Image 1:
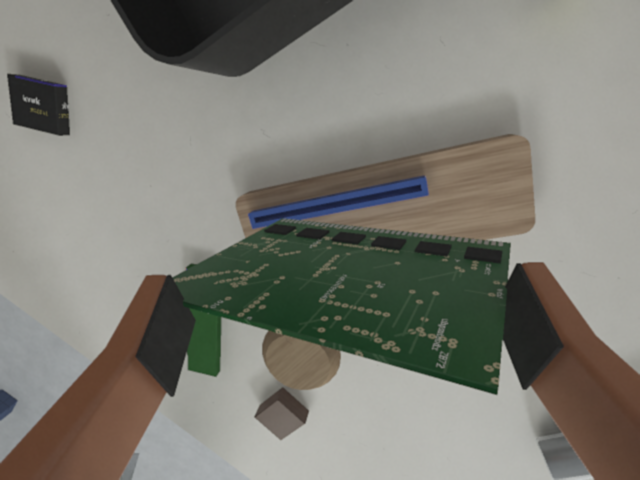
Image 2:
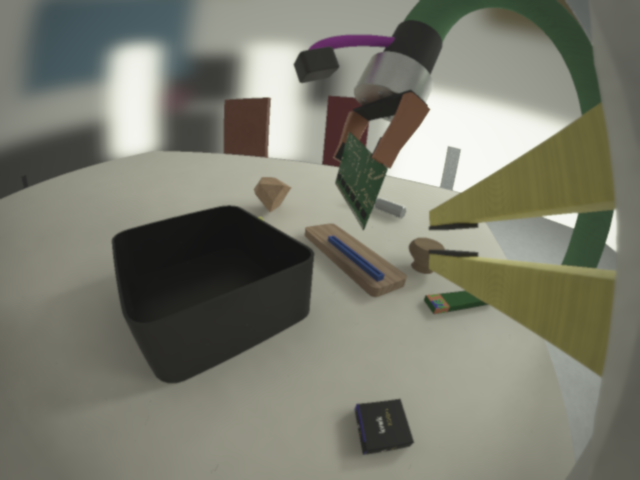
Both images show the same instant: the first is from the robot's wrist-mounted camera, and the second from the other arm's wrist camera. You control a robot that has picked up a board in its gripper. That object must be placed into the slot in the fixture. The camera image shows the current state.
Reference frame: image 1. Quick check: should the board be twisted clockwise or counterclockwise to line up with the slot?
counterclockwise
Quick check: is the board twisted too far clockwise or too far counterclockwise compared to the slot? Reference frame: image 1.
clockwise
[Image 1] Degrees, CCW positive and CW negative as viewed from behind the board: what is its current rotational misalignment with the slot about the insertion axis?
-11°
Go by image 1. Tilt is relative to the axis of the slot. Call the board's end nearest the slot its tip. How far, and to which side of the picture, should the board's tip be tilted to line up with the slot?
17° to the left
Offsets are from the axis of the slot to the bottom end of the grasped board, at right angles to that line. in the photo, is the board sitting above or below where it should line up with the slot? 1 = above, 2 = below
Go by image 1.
1
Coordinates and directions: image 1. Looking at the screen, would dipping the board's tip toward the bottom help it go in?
Yes
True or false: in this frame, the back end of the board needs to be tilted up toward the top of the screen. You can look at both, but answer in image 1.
True
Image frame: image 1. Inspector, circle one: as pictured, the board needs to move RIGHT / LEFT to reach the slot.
Left
